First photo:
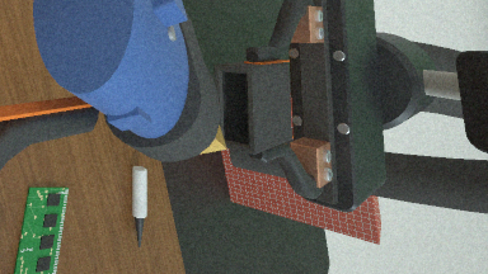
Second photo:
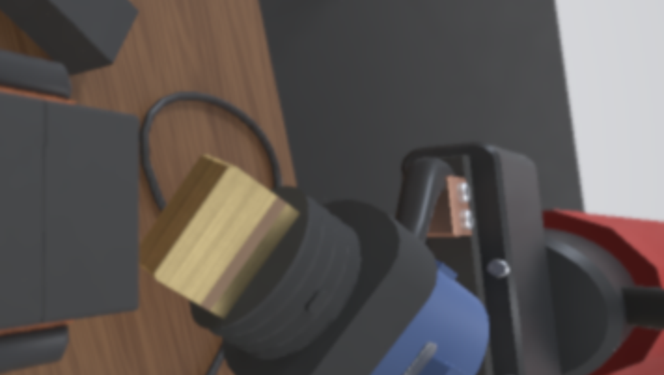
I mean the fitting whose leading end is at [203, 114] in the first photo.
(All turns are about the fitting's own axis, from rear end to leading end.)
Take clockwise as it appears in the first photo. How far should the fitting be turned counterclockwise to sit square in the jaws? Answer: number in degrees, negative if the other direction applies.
-26

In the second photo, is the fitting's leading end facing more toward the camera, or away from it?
toward
